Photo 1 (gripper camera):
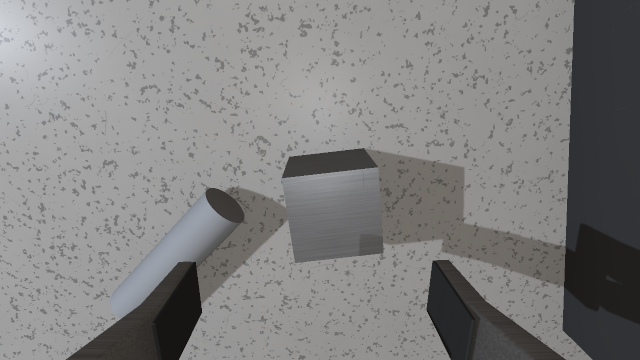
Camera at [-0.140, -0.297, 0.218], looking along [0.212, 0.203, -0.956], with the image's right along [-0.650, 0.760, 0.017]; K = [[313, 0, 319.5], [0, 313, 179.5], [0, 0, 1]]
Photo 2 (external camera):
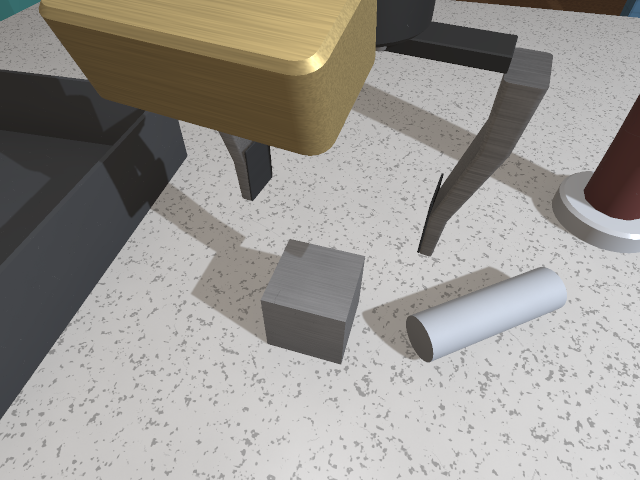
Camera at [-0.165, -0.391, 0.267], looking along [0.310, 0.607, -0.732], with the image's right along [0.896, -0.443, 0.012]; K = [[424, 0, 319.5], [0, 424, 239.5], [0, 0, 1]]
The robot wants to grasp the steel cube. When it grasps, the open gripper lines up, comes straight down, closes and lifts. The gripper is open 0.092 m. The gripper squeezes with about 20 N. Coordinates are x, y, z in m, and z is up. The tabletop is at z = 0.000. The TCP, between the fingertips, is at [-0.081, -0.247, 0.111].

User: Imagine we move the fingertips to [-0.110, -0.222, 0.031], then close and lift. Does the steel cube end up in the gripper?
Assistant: No

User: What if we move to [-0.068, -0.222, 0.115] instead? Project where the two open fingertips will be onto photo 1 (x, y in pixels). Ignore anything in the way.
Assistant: [228, 347] and [449, 345]

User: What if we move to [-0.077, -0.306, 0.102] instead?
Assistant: [75, 195] and [311, 194]

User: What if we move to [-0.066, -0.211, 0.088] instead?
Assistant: [258, 317] and [440, 315]

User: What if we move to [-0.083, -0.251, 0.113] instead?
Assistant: [191, 281] and [427, 279]

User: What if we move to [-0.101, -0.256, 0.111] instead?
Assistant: [210, 239] and [451, 237]

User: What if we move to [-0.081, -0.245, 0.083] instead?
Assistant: [222, 253] and [411, 252]

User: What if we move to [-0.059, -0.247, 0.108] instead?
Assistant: [172, 317] and [389, 315]

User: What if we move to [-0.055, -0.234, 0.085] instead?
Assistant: [209, 304] and [391, 302]
